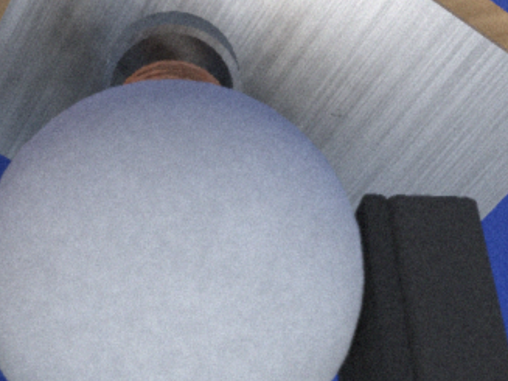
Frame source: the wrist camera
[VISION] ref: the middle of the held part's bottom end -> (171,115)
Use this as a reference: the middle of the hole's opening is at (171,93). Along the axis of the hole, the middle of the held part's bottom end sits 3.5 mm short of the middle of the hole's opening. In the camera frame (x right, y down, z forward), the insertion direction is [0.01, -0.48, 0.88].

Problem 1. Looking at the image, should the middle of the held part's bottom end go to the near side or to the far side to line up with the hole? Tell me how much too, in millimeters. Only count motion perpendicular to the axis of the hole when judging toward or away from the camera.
near side, 1.9 mm
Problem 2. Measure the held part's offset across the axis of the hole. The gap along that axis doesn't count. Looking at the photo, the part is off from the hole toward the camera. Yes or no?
No
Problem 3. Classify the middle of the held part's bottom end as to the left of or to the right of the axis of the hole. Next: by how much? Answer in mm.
right, 0.1 mm
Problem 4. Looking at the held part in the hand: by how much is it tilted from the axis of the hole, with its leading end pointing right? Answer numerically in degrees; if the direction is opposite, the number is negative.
-0.6
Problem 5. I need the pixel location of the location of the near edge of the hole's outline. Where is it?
(174,32)
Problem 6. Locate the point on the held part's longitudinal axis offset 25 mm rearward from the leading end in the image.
(170,201)
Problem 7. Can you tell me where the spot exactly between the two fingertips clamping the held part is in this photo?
(171,228)
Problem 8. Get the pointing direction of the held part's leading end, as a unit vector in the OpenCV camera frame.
[0.00, -0.48, 0.88]
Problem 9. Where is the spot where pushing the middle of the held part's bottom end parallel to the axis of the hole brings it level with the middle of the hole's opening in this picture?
(172,105)
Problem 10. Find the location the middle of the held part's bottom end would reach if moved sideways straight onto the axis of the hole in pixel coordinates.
(171,102)
